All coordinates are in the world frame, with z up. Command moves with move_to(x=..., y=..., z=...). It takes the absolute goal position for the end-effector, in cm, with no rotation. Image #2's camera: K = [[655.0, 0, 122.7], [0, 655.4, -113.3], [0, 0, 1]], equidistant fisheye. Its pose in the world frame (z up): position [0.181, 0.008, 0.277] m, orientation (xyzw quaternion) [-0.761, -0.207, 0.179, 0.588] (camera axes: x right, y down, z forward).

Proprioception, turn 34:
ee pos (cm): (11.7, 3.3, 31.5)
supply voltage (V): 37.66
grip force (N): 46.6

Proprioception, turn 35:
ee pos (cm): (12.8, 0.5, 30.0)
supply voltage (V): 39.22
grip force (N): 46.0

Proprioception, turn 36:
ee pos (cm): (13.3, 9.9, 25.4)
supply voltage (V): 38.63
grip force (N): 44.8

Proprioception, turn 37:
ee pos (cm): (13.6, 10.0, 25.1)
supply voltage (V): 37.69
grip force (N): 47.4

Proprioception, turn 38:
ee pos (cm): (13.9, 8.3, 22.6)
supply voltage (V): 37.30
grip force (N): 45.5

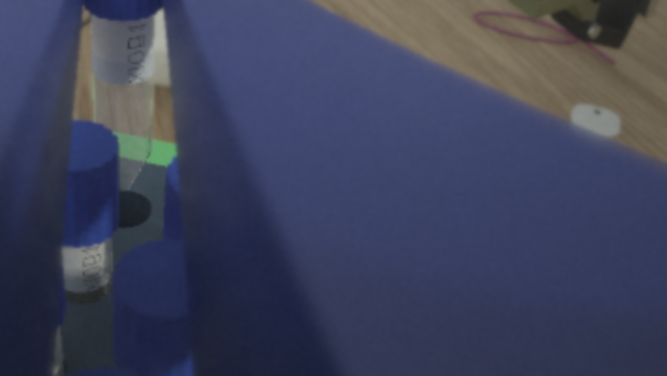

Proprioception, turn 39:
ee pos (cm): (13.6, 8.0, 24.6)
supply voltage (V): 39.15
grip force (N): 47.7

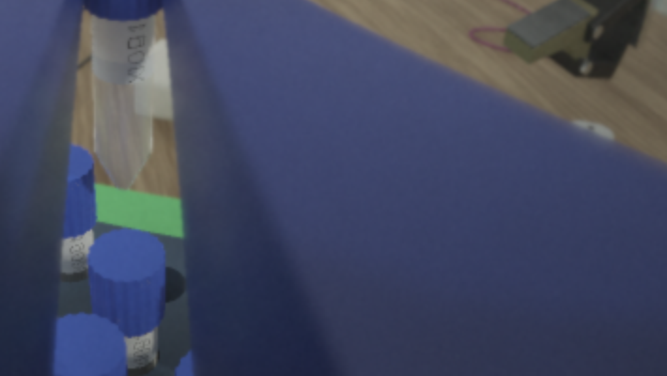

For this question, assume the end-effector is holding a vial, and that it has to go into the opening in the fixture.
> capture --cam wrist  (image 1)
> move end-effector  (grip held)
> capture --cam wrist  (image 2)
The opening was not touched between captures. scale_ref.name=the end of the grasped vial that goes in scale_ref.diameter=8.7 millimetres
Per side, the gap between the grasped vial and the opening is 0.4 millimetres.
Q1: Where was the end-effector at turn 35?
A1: (12.8, 0.5, 30.0)
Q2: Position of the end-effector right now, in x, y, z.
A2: (13.6, 8.0, 24.6)
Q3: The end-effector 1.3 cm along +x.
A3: move_to(x=14.9, y=8.0, z=24.6)
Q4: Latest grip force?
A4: 47.7 N
